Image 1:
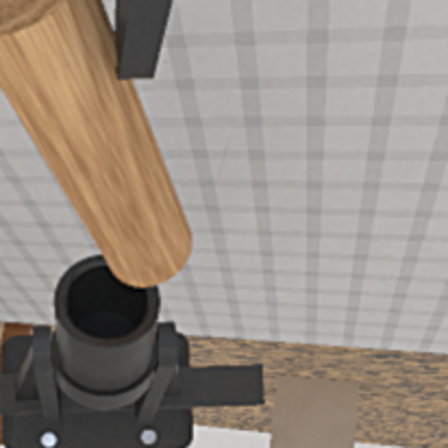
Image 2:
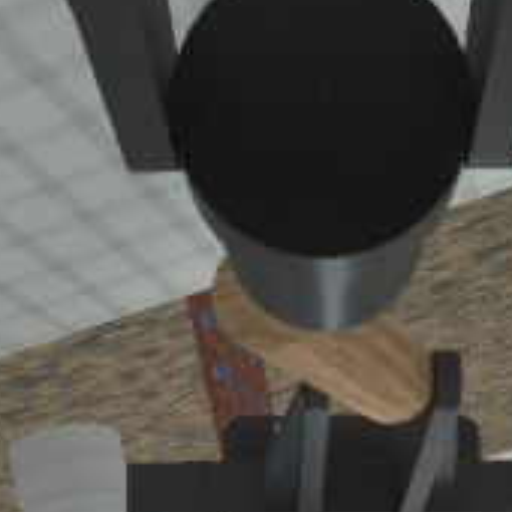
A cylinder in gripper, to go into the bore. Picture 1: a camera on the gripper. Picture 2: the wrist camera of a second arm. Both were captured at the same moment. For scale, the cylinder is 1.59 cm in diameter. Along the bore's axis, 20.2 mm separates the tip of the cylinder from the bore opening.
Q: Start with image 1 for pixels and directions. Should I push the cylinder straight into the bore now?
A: Not yet. Swing the cylinder's rear end 18 degrees right and 3 degrees away from the camera, pivoting on its tip. Shift the cylinder 7.2 mm left. Then push it straight in.
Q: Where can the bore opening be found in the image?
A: (107, 299)
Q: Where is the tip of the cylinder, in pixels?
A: (149, 247)
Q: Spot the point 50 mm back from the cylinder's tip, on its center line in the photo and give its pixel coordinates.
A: (50, 47)
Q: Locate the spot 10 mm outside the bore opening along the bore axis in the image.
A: (108, 274)
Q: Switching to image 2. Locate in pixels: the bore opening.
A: (323, 232)
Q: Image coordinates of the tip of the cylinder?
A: (268, 289)
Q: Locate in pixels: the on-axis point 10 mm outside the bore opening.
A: (324, 260)
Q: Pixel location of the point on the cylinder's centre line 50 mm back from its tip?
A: (375, 367)
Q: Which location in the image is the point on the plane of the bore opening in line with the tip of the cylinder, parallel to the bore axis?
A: (258, 237)
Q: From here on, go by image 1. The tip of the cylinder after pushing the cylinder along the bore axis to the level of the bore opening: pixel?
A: (142, 300)
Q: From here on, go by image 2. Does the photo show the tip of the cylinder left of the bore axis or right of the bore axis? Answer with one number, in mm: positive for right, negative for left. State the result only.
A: -7.2
